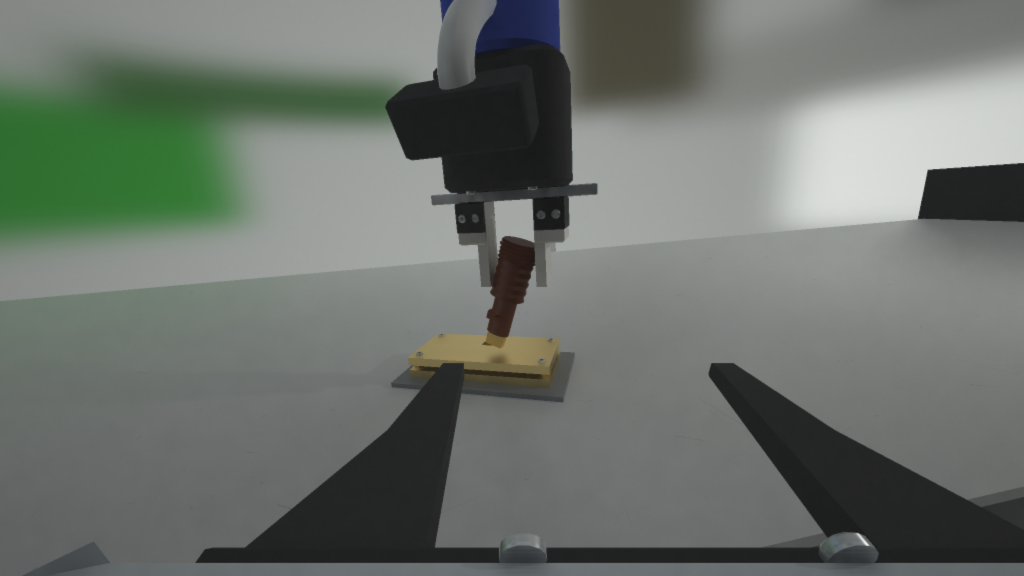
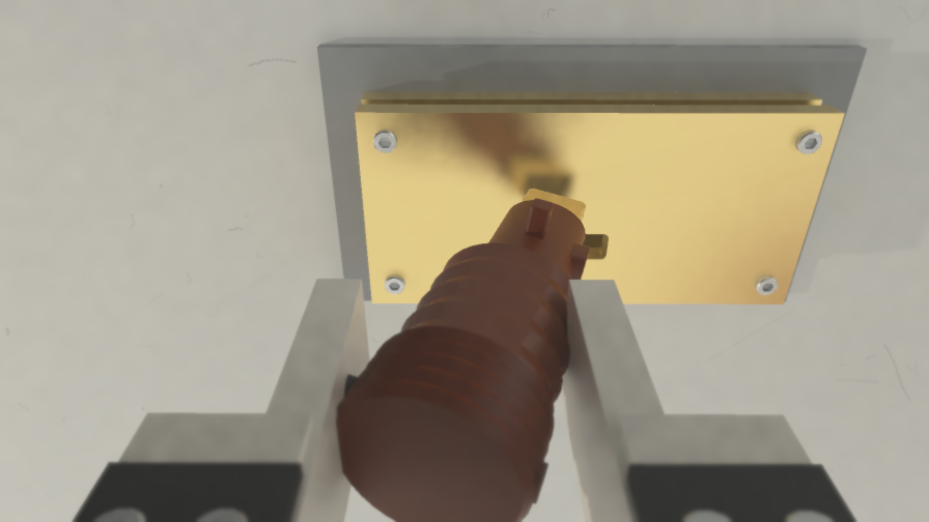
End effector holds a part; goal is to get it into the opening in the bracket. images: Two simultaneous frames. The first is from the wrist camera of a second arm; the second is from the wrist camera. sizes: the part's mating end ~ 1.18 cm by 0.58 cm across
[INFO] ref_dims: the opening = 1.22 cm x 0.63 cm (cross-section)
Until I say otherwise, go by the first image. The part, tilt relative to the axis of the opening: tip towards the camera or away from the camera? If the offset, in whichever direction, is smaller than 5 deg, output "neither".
away

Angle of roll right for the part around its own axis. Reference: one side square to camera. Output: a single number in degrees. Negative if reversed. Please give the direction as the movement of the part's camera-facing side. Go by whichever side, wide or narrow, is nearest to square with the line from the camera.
-19.7

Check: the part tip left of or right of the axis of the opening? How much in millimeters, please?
right, 2.2 mm

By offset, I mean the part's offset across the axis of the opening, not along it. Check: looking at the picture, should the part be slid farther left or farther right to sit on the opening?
Farther left

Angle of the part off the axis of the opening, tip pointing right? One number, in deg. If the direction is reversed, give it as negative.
-17.1

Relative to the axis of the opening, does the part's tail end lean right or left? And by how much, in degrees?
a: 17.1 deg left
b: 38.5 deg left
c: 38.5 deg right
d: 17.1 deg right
d

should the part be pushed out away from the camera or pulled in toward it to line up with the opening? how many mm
pushed out away from the camera, 13.4 mm

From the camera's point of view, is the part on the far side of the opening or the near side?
The near side

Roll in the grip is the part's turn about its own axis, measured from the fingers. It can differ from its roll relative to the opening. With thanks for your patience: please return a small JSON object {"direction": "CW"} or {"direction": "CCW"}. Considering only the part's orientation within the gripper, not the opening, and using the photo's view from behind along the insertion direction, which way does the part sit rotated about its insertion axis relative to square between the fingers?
{"direction": "CW"}

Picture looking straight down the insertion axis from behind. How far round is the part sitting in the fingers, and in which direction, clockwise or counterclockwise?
8.3° clockwise

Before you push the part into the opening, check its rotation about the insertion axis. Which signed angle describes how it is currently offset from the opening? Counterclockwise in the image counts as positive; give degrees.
-8.2°

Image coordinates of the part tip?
(494, 343)

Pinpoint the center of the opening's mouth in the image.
(491, 343)

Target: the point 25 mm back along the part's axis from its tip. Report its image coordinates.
(503, 309)

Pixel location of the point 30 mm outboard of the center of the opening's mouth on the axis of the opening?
(487, 301)

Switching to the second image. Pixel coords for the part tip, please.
(554, 207)

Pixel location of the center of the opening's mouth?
(579, 247)

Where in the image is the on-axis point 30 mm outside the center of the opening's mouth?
(605, 332)

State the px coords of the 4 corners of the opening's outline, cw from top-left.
(551, 234), (609, 234), (605, 259), (549, 259)

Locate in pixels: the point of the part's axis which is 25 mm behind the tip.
(524, 269)

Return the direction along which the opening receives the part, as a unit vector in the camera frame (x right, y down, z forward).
[0.00, -0.51, 0.86]

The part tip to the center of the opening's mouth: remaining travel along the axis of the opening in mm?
5.0 mm

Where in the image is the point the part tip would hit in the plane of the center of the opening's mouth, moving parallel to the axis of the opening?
(551, 196)

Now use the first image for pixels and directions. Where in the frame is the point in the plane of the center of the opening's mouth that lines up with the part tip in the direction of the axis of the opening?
(495, 351)
